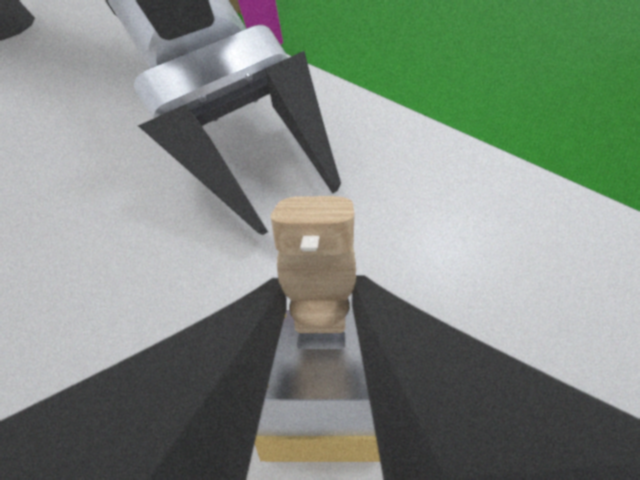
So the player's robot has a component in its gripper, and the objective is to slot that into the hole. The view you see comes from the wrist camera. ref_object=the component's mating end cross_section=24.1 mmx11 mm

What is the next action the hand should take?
It's lined up and straight, so guide it straight in.

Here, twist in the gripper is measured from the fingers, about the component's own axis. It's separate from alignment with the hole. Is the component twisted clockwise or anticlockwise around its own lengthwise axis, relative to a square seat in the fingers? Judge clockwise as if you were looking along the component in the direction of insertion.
clockwise

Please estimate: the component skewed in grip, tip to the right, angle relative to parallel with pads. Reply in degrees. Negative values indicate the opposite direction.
+1

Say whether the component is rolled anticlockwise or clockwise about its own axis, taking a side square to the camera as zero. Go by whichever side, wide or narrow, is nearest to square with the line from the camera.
clockwise

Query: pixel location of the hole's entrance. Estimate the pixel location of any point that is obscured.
[321, 339]

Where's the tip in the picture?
[320, 324]

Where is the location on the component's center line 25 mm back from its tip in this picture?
[318, 284]

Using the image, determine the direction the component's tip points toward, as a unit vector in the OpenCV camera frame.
[0.01, 0.89, 0.46]

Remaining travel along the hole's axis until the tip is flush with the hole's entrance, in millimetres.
10.7 mm

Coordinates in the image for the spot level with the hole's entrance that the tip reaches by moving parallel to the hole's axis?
[321, 339]

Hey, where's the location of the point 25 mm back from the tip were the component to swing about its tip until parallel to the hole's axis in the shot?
[318, 283]

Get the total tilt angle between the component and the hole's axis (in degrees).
0
